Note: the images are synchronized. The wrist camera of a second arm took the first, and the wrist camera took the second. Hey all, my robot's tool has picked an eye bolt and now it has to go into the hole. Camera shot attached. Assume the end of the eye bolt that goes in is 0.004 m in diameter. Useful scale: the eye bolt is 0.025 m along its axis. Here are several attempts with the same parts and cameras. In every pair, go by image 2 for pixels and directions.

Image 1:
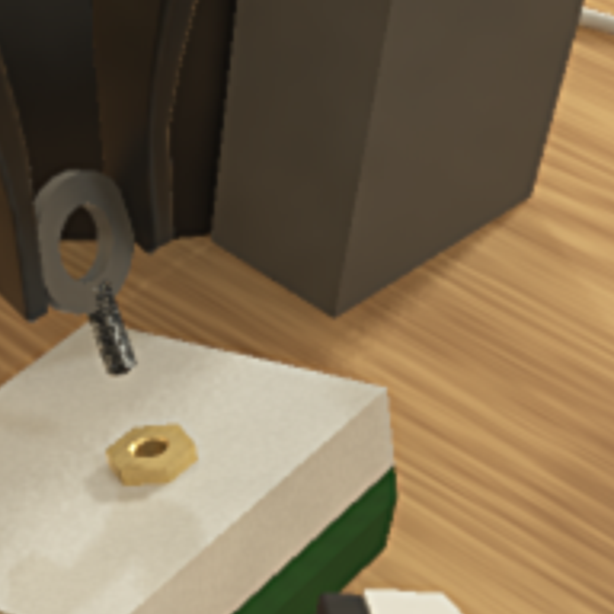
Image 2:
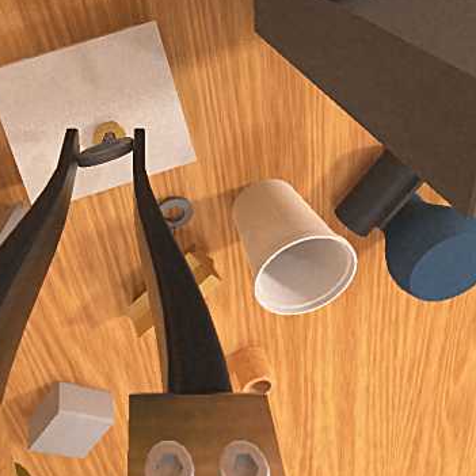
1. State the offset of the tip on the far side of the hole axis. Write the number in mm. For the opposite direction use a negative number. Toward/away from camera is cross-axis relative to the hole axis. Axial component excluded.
-3.0
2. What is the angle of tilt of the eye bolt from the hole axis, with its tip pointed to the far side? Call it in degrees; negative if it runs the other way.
6
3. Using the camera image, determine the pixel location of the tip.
(109, 138)
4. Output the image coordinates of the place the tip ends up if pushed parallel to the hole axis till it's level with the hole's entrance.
(109, 129)

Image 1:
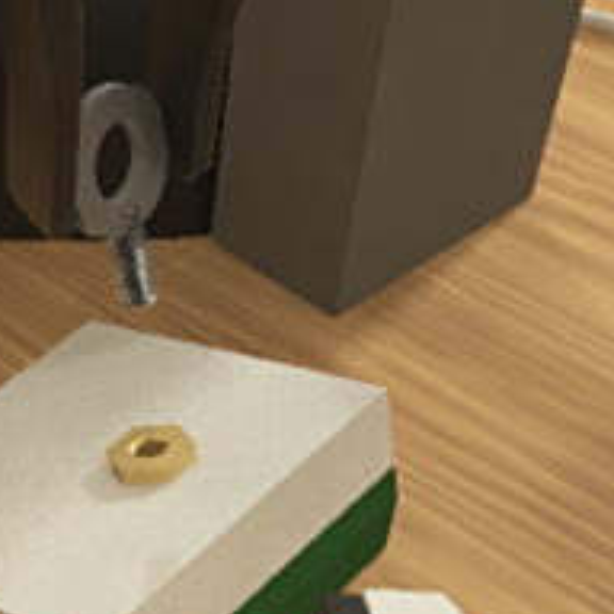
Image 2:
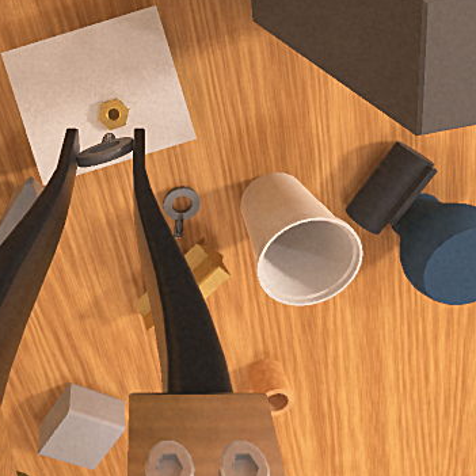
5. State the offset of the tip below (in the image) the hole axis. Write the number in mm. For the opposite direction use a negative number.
4.3
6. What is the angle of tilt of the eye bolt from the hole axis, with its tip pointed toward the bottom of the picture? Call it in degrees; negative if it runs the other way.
0
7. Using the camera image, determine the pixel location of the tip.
(109, 138)
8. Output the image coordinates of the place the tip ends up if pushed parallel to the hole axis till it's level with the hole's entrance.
(113, 126)

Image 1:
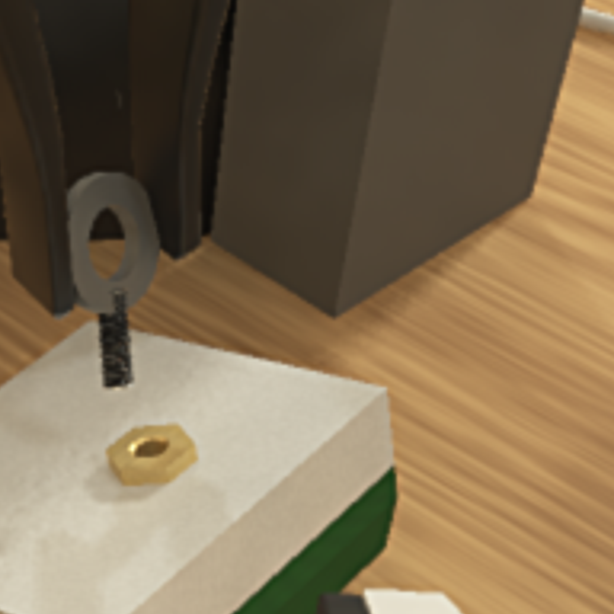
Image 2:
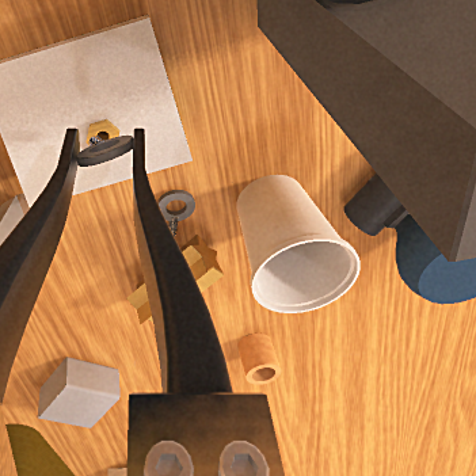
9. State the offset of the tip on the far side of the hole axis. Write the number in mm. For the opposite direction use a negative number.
-1.4
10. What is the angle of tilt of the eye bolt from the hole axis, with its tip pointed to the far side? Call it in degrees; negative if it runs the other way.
17
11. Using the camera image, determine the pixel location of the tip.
(95, 142)
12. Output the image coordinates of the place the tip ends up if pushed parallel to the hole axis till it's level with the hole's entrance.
(97, 132)

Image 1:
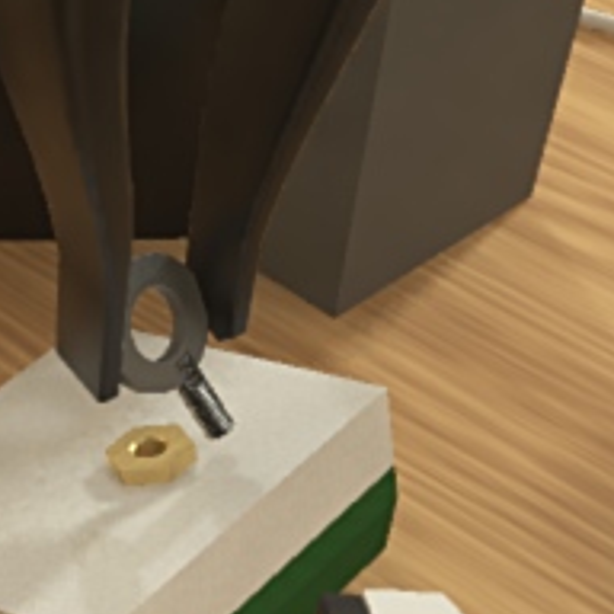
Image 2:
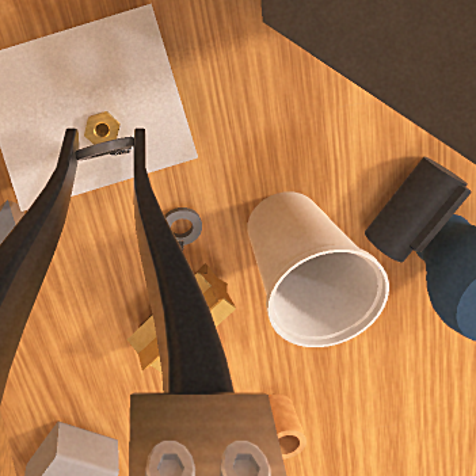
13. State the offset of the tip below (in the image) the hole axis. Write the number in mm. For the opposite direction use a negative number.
5.0
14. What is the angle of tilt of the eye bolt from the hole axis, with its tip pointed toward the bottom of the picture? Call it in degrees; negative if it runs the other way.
10
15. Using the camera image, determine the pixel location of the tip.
(126, 147)
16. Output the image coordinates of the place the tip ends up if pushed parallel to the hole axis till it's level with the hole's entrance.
(126, 146)

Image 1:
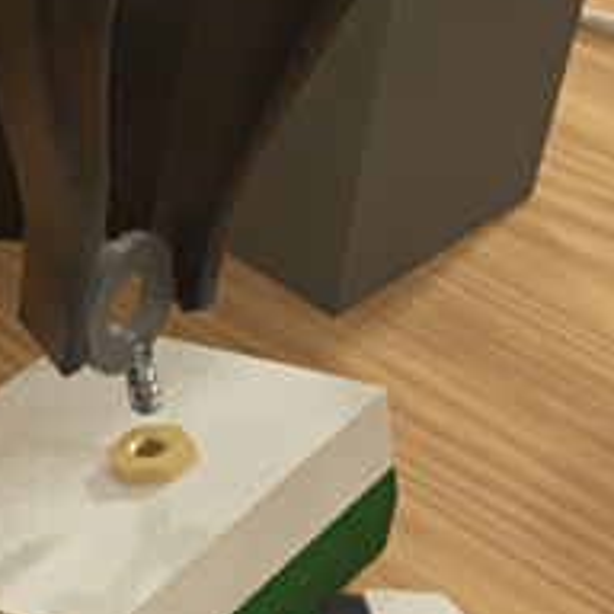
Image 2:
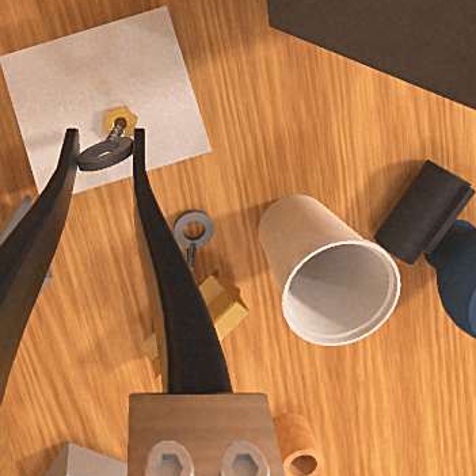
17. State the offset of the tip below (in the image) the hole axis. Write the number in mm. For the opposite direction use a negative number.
1.9
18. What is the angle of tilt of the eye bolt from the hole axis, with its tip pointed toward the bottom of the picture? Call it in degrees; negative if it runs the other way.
-15
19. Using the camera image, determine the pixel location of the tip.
(118, 131)
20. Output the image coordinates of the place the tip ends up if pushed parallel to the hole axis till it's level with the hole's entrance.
(119, 129)

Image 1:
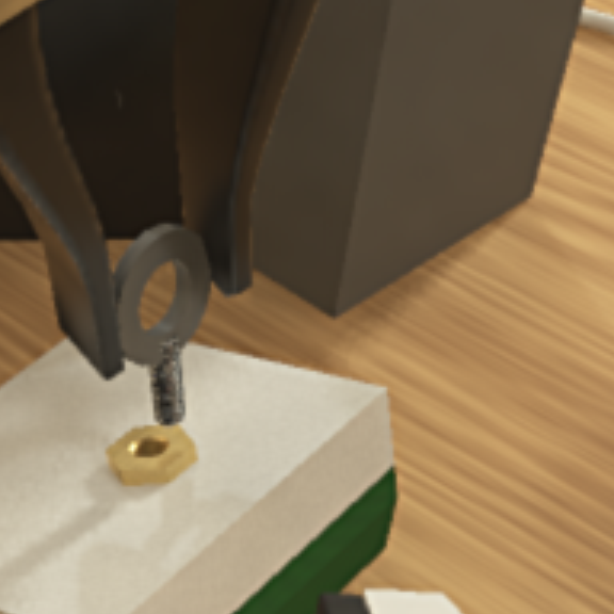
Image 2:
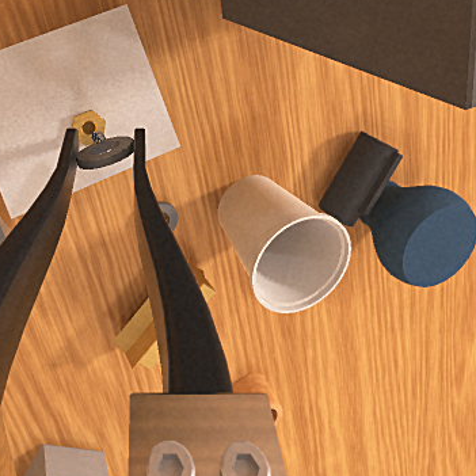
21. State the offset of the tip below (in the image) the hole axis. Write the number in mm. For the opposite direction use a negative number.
2.2
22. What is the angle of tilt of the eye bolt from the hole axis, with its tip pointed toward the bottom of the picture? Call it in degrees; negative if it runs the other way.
-5
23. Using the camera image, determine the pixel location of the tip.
(97, 137)
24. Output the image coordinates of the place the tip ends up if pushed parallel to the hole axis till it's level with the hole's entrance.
(96, 135)
